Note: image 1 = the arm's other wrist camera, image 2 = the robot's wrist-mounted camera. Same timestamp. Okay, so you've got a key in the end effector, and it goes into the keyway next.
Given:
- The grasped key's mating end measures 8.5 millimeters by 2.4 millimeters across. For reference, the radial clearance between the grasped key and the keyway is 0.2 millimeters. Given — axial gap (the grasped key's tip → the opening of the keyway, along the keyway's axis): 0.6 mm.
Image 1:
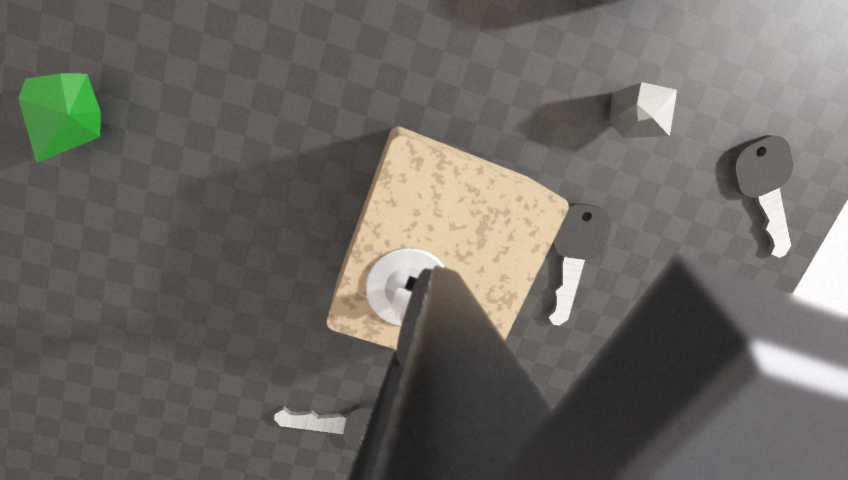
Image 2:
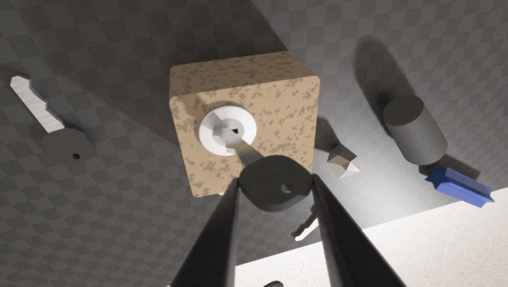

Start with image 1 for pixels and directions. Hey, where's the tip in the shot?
(396, 301)

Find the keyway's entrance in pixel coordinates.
(408, 289)

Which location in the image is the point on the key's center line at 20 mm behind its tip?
(406, 307)

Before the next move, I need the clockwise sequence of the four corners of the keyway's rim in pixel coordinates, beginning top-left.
(409, 275), (417, 278), (407, 302), (399, 300)

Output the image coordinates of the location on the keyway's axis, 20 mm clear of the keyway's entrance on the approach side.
(411, 319)

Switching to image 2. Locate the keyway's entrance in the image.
(228, 132)

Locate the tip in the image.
(217, 131)

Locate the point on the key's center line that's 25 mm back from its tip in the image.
(249, 158)

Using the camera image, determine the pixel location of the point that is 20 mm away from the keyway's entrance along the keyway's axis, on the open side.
(236, 159)

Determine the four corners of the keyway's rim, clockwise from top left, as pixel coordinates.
(218, 131), (237, 128), (238, 133), (218, 136)

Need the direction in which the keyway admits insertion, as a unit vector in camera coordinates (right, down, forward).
[-0.23, -0.55, 0.80]

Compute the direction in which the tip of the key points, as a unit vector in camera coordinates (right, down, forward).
[-0.57, -0.44, 0.69]

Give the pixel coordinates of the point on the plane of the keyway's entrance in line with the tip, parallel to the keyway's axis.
(217, 130)

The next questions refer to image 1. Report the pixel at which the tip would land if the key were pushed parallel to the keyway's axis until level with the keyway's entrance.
(396, 300)

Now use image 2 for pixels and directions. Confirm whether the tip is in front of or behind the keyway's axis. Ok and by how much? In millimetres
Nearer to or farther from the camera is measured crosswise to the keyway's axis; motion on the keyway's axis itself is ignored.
3 mm in front

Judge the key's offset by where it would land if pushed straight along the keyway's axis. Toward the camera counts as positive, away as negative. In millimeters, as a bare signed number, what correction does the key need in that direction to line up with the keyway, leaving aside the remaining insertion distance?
-3

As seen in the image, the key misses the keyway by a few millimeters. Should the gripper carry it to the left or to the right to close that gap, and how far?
To the right, 4 mm

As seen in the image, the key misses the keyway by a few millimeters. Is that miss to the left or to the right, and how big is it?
To the left, 4 mm

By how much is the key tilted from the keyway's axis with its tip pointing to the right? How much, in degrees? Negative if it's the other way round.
-21

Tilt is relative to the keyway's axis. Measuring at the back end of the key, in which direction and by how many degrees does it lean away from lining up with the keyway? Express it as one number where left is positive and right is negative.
-21°

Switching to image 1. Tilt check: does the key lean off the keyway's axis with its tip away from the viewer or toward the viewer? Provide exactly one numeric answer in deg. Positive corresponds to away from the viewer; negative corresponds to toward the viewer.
+20
